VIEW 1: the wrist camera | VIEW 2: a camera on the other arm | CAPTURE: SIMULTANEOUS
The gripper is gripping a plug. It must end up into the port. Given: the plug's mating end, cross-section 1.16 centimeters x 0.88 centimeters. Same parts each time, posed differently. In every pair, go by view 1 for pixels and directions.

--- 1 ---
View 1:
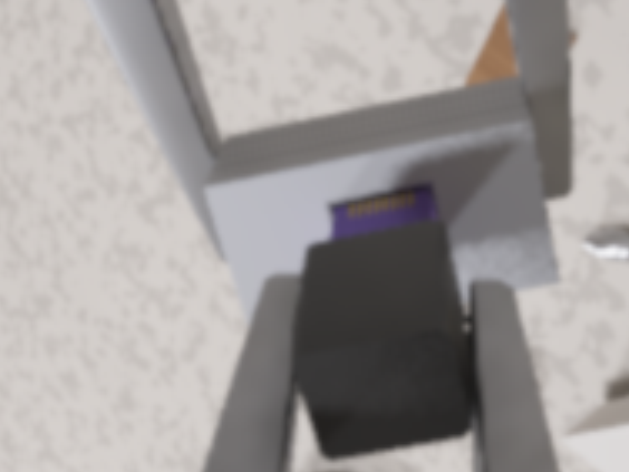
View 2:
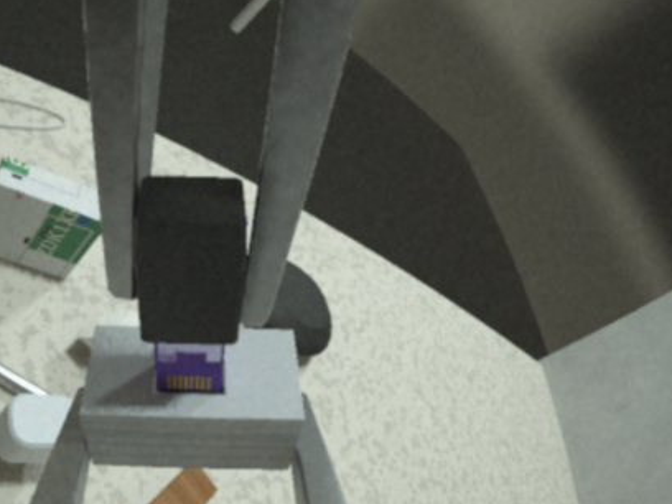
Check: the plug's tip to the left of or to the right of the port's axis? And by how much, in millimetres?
Right, 0.2 mm
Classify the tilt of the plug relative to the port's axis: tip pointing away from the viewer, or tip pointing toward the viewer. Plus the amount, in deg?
0°

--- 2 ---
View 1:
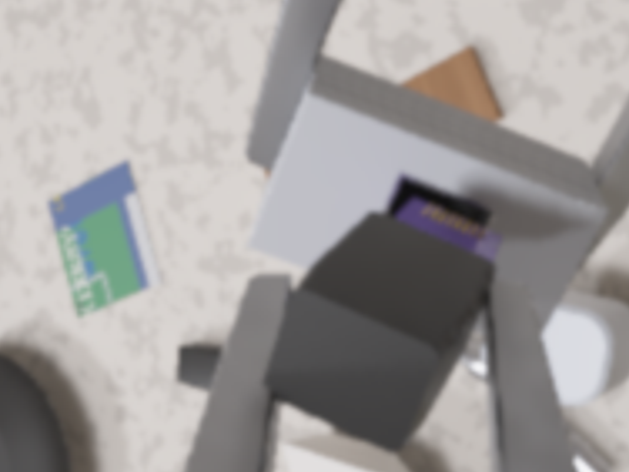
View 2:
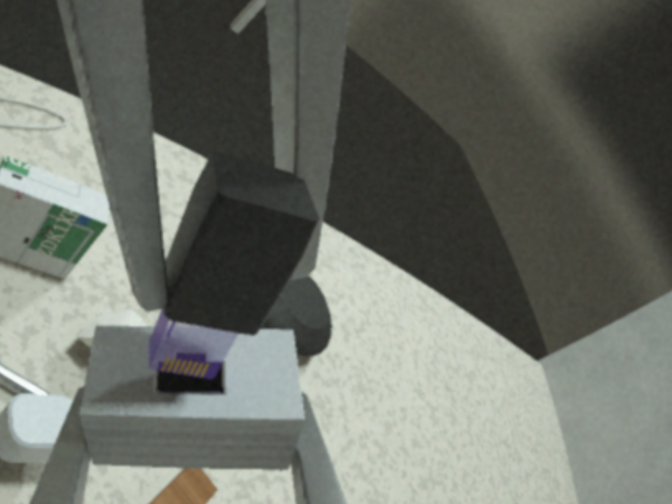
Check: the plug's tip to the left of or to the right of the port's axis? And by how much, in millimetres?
Right, 1.4 mm
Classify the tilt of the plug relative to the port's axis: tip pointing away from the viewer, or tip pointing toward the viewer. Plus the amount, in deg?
Away, 7°

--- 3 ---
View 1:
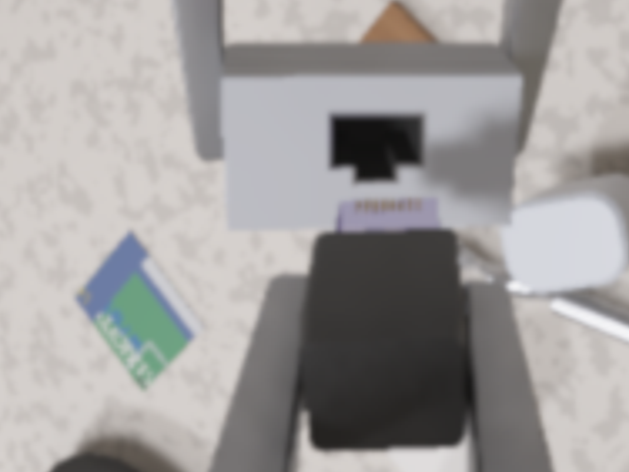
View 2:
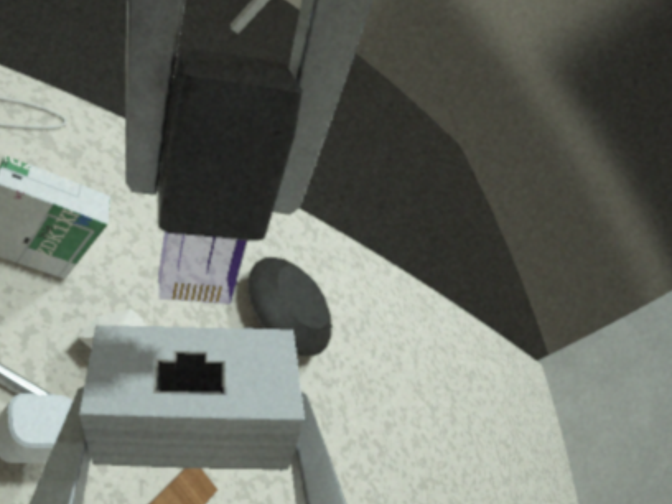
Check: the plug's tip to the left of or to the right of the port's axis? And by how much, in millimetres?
Left, 1.5 mm

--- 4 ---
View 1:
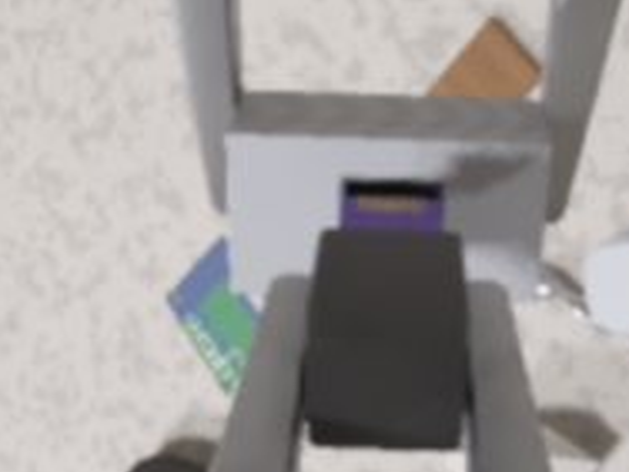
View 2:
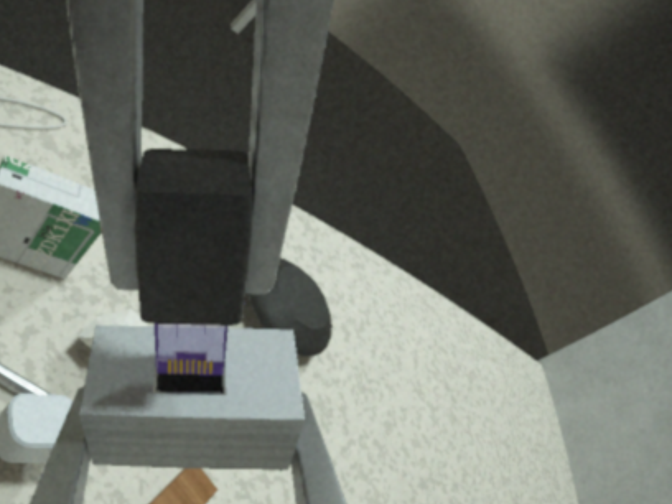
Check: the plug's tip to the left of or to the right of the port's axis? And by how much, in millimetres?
0.0 mm
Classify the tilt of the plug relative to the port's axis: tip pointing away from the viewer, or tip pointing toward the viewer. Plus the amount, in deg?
0°
